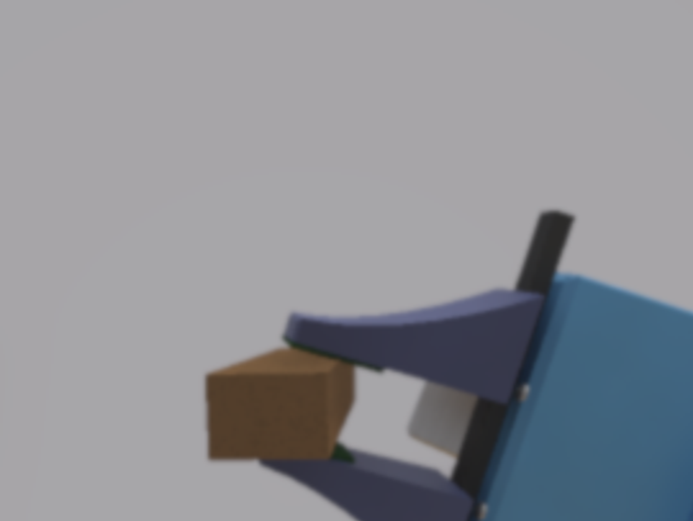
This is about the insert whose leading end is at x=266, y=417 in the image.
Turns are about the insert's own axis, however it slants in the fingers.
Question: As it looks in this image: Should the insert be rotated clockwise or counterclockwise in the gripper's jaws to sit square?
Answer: clockwise

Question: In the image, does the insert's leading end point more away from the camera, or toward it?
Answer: toward
